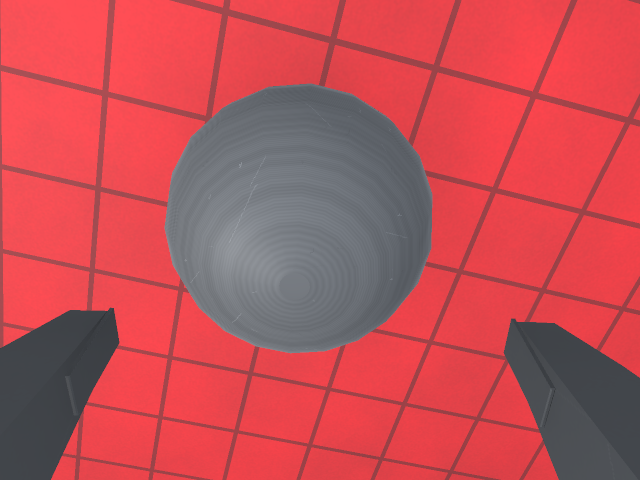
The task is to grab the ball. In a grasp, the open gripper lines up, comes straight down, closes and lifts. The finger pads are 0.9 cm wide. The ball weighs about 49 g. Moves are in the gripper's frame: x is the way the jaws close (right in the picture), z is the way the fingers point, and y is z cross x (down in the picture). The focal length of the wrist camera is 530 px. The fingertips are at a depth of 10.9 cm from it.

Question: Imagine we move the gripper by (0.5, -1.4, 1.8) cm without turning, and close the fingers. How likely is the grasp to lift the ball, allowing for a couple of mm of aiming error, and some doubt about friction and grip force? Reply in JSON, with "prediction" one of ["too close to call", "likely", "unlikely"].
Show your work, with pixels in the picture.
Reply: Open fingertips: (160, 226) and (516, 236)
Their height above the table: 1.9 cm
Way in: clear.
The fingers overlap it by 3.4 cm from their tips.
Width at the pads: 5.3 cm
Once gripped, the pads press on it about 10° from head-on.
Weight: about 49 g
Center of mass: (300, 219), 0.6 cm horizontally from the middle of where it's gripped
The pads can hold that.
Answer: {"prediction": "likely"}

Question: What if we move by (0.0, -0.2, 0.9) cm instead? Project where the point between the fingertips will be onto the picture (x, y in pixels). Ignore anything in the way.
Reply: (312, 298)
